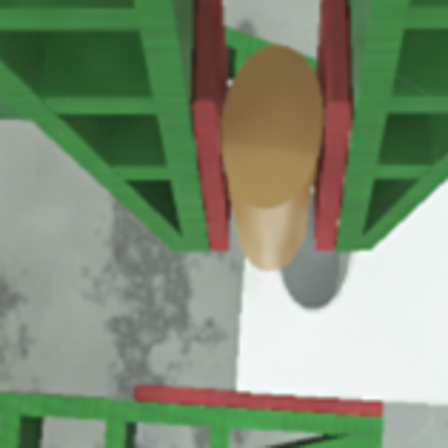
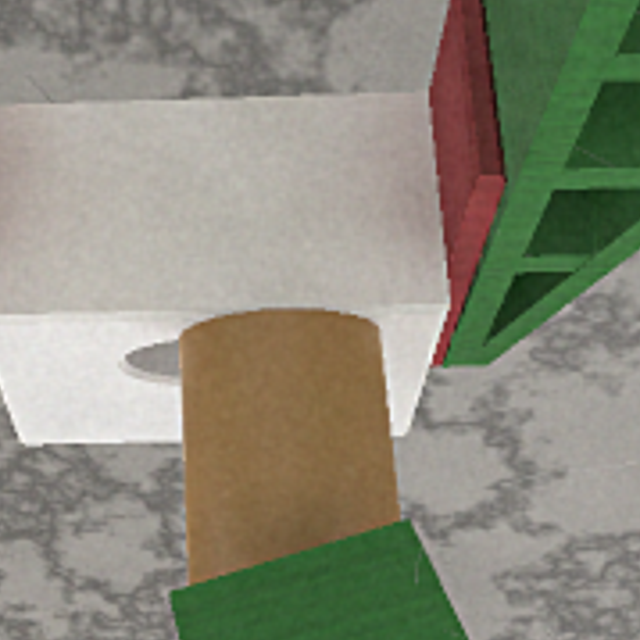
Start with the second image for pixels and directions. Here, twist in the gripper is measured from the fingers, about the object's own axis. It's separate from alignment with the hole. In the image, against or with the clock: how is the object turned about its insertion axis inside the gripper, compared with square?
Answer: with the clock
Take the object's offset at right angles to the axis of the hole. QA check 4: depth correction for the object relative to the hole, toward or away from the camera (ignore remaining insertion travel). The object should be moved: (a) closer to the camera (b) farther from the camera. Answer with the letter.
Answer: b
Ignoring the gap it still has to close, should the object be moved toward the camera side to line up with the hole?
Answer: No
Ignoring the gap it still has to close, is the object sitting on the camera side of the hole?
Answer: Yes
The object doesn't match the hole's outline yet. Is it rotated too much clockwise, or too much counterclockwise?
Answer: It's rotated too much clockwise.
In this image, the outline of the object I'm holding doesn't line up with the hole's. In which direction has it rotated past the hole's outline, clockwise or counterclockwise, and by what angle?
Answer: Clockwise, 3°.
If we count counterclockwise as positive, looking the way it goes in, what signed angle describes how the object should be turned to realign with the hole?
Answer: 3°
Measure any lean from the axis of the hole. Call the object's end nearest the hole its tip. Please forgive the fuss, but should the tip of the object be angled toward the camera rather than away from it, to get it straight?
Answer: Yes
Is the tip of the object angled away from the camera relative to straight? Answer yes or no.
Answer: yes
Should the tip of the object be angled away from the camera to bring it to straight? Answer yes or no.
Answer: no
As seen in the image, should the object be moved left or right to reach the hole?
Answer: Left
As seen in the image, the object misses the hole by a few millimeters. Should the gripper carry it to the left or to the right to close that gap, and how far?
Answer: To the left, 5 mm
